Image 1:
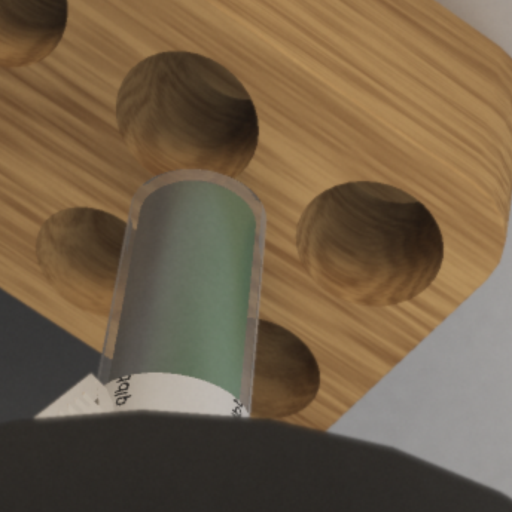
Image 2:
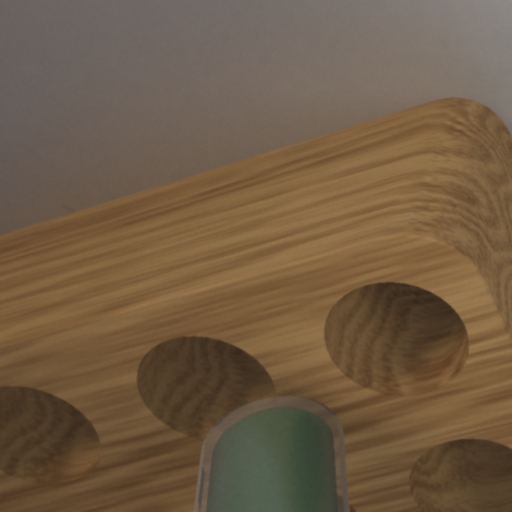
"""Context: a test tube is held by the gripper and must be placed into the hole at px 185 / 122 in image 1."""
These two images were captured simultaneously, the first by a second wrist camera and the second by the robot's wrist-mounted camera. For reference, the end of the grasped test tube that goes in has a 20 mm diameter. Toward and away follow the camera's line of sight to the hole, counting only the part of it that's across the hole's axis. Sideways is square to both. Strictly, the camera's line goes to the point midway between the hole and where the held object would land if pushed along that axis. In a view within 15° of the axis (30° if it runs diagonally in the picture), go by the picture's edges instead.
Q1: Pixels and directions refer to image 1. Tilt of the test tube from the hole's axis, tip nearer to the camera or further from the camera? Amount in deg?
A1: 8.9° nearer
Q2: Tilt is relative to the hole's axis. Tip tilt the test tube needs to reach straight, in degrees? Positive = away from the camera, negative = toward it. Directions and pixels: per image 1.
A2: +8.9°
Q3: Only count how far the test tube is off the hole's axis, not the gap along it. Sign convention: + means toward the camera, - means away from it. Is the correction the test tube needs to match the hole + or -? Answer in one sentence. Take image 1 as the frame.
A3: The correction is +.
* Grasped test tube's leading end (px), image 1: (198, 213)
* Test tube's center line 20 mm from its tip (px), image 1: (183, 323)
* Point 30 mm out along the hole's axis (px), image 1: (109, 232)
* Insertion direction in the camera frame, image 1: [0.32, -0.59, 0.74]
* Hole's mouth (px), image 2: (207, 391)
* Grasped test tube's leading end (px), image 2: (274, 441)
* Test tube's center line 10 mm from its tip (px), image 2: (273, 499)
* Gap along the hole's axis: 4 mm
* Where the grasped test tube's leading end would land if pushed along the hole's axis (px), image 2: (284, 419)
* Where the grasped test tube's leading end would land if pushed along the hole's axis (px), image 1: (206, 198)
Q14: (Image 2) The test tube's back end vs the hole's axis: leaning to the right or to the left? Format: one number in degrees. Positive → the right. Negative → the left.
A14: +17.8
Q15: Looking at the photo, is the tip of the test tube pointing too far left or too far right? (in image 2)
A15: It's pointing too far left.
